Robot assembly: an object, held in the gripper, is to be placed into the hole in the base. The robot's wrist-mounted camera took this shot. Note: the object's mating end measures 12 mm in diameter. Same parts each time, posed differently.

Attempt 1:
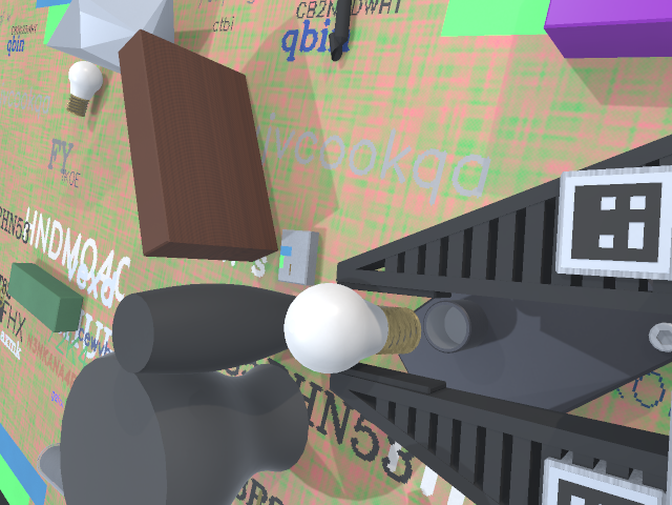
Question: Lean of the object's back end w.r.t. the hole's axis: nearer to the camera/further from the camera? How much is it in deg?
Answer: further, 12°
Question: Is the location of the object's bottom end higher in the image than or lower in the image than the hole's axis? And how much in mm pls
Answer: higher, 0.5 mm
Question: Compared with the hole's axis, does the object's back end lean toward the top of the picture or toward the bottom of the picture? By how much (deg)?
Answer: up, 7°
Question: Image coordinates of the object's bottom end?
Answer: [404, 330]
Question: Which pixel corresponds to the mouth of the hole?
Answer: [445, 326]
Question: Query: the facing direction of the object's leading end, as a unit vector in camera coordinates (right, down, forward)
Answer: [0.78, 0.13, 0.62]

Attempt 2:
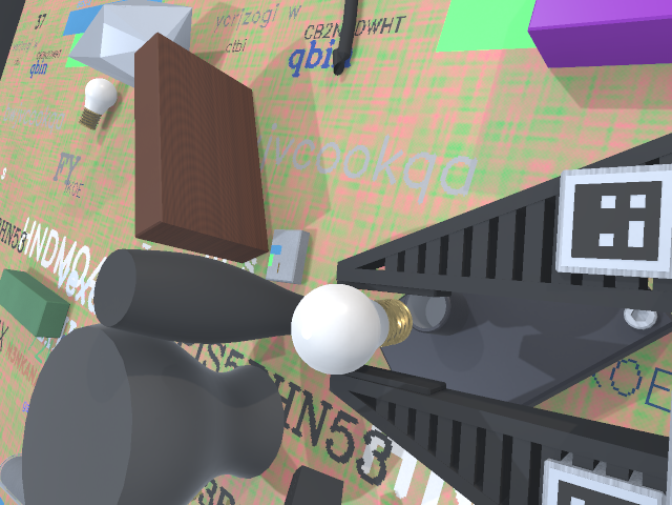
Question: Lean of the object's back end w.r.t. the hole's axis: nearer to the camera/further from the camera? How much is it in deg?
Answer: nearer, 1°
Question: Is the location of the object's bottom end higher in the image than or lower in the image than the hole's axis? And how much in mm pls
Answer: lower, 5.7 mm
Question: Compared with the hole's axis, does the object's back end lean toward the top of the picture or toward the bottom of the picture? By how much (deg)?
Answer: down, 9°
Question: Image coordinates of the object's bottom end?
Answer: [393, 321]
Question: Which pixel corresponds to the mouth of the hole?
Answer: [425, 306]
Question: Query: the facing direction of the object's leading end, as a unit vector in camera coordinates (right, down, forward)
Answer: [0.61, 0.04, 0.79]

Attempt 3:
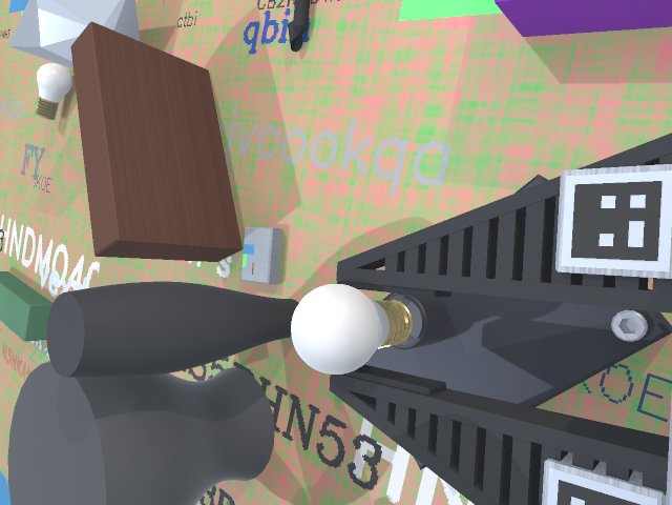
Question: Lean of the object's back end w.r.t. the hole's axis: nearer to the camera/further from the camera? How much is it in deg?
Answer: 0°
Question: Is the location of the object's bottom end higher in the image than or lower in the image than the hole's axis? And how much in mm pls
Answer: 0.0 mm
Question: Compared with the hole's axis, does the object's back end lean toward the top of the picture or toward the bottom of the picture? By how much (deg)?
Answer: 0°
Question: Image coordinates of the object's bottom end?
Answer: [394, 322]
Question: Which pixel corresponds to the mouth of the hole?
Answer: [401, 321]
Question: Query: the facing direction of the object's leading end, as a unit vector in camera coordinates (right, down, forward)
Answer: [0.62, 0.05, 0.79]

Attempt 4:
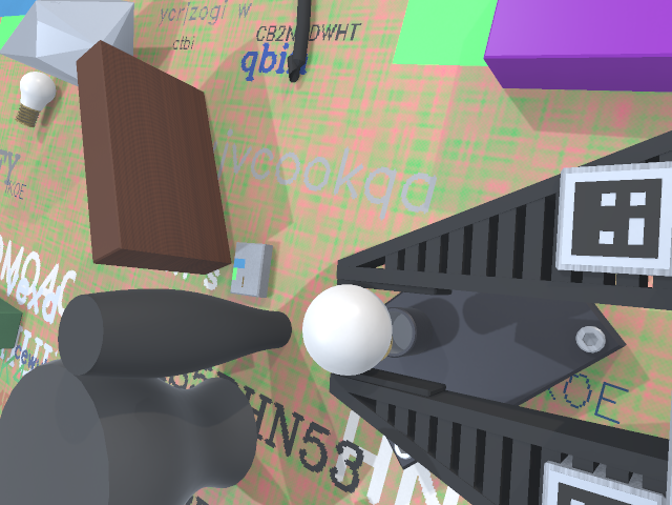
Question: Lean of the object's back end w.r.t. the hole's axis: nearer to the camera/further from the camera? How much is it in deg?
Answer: nearer, 16°
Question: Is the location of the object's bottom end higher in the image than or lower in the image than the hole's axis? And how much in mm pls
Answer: lower, 2.2 mm
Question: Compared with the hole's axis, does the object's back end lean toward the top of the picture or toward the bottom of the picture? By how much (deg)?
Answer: up, 7°
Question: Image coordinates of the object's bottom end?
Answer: [371, 341]
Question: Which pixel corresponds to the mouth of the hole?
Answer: [393, 332]
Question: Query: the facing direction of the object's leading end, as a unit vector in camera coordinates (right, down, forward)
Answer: [0.28, 0.27, 0.92]

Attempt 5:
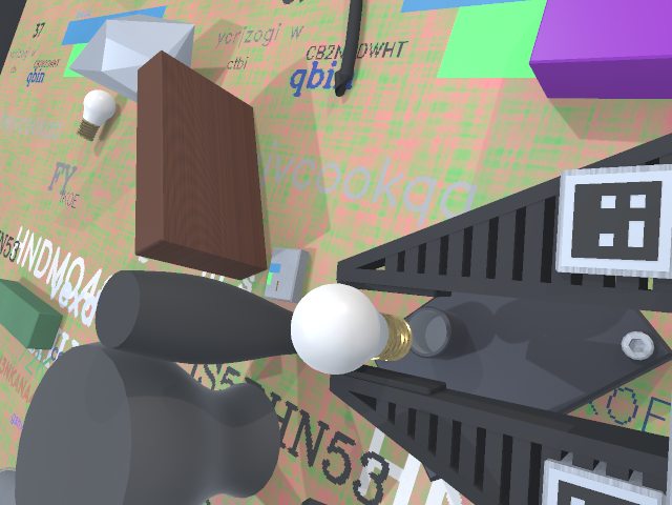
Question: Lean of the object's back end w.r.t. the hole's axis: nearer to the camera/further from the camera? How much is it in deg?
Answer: further, 2°
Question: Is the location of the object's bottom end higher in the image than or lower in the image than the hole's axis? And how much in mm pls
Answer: lower, 3.5 mm
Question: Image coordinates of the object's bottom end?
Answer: [393, 338]
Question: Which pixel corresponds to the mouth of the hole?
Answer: [426, 331]
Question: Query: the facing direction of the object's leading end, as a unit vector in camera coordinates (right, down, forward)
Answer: [0.61, 0.22, 0.76]

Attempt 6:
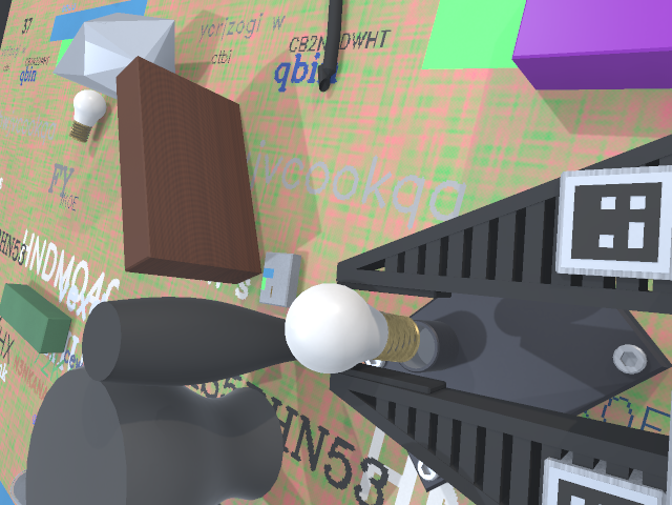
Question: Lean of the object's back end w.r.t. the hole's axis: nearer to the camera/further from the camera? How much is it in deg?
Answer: further, 11°
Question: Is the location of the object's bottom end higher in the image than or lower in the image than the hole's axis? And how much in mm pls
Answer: higher, 1.8 mm
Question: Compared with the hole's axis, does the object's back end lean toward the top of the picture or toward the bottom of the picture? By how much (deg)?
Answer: up, 6°
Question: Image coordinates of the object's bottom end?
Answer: [403, 339]
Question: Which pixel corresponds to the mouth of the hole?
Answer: [414, 346]
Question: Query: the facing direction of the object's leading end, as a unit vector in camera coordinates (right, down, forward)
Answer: [0.75, 0.21, 0.62]

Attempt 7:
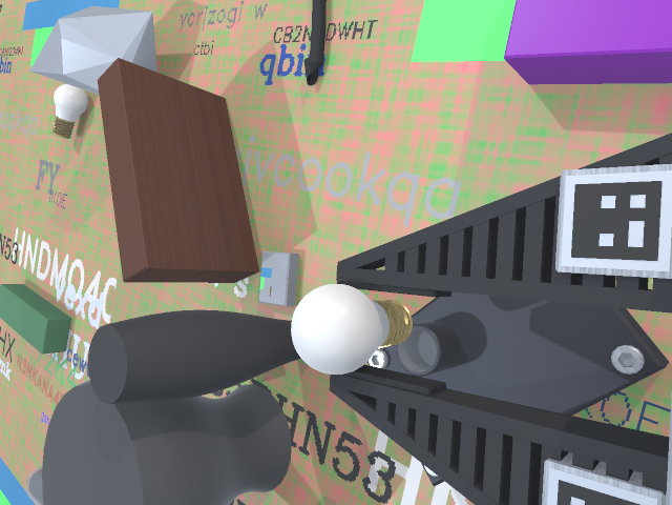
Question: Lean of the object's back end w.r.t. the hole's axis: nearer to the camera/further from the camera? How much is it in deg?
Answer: 0°
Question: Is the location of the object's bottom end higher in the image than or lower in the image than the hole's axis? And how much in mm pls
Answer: higher, 8.5 mm
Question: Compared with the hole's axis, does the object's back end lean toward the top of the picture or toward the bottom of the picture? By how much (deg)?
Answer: 0°
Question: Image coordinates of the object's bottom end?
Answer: [393, 322]
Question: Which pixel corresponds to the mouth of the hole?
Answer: [417, 350]
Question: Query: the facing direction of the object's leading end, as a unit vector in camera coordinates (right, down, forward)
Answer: [0.61, 0.05, 0.79]

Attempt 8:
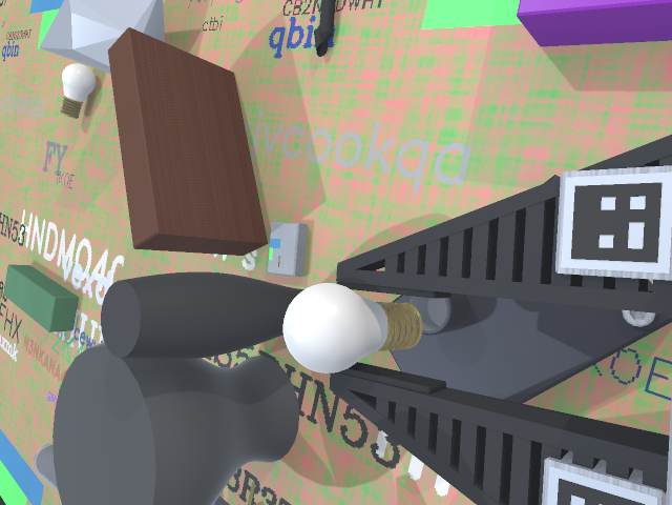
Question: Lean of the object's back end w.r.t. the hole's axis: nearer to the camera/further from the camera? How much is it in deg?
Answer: further, 15°
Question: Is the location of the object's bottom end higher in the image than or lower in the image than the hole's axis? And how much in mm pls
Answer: lower, 3.9 mm
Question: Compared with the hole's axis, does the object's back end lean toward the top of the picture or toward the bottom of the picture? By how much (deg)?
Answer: up, 4°
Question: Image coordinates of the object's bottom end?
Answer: [406, 325]
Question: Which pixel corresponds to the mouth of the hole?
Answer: [427, 309]
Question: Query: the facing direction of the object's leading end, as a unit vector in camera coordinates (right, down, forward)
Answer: [0.80, 0.07, 0.59]
